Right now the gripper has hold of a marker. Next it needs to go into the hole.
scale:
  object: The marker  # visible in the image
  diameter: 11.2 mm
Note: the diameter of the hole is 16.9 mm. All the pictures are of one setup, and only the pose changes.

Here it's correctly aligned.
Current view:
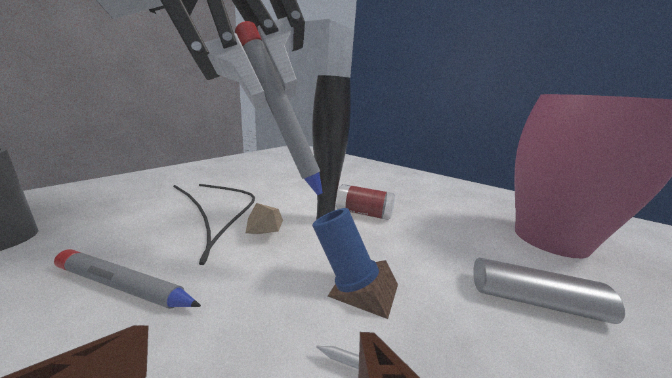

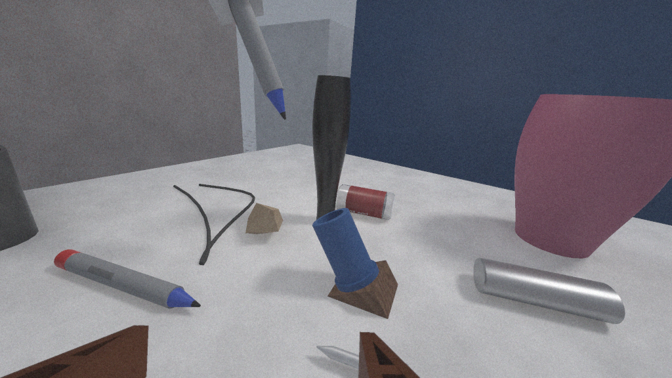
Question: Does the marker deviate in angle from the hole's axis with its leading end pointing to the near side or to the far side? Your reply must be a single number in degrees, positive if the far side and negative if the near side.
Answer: 0
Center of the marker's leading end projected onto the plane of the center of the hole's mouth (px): [328, 214]
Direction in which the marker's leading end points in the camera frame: [0.36, 0.92, 0.14]

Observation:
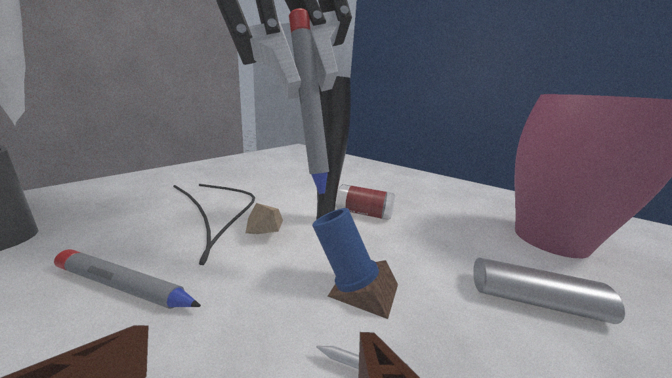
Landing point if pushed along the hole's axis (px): [330, 216]
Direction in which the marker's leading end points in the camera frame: [0.12, 0.99, 0.12]

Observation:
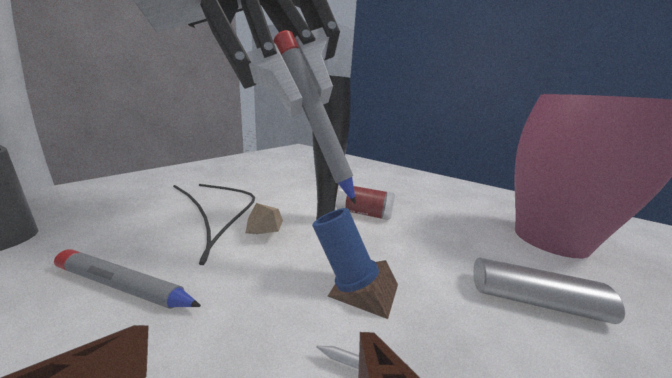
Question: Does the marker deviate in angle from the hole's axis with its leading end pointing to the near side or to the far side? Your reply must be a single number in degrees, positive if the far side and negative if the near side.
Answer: 0
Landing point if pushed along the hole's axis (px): [355, 204]
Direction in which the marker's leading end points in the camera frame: [0.40, 0.91, 0.13]
